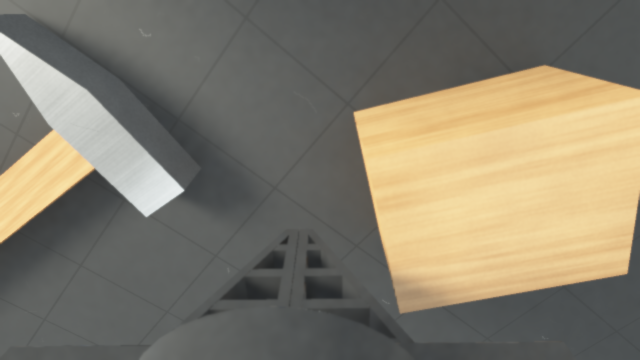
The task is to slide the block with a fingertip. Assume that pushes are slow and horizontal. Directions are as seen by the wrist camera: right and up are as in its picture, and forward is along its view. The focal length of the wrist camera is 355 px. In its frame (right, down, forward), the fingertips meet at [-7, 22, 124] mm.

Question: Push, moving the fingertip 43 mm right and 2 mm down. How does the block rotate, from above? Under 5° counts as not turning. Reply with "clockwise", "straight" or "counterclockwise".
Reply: counterclockwise
